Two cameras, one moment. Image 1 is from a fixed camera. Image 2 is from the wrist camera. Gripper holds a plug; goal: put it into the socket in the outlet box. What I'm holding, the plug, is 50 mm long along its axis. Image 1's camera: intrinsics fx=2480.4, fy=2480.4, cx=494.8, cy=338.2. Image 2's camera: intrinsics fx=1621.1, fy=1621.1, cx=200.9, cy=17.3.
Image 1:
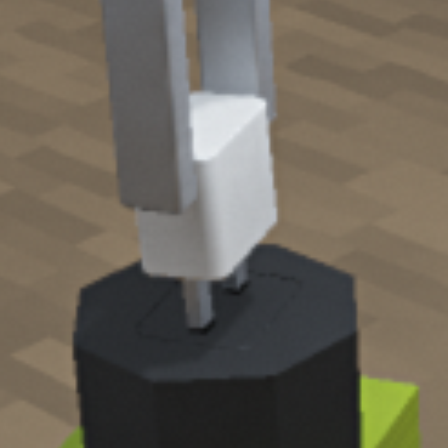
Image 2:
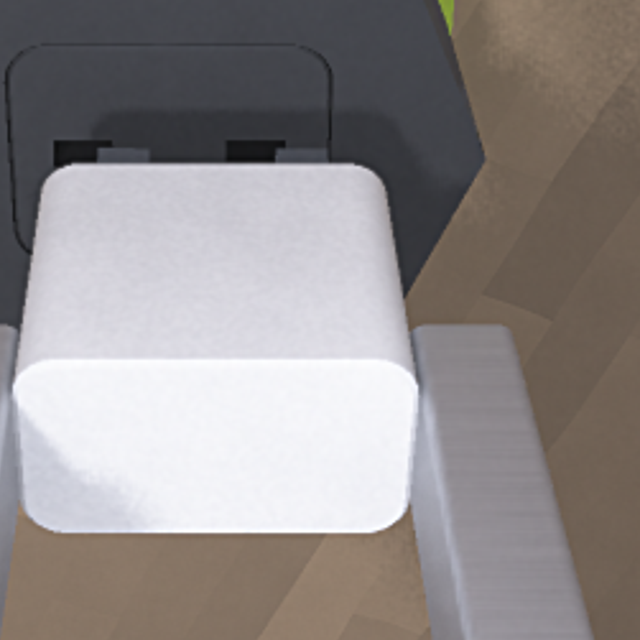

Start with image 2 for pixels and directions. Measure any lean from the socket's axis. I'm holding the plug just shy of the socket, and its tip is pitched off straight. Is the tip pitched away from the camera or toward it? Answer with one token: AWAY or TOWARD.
TOWARD

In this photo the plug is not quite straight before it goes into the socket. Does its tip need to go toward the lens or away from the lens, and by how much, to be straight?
Away from the lens, 2°

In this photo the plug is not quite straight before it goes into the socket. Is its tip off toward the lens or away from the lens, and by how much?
Toward the lens, 2°

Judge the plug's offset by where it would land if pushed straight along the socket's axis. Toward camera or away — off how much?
2.4 mm toward the camera.

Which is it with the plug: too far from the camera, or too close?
Too close to the camera, 2.4 mm.

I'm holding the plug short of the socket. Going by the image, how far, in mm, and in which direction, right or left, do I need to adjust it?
5.4 mm, left

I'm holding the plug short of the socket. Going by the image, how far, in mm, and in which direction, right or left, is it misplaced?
5.4 mm, right
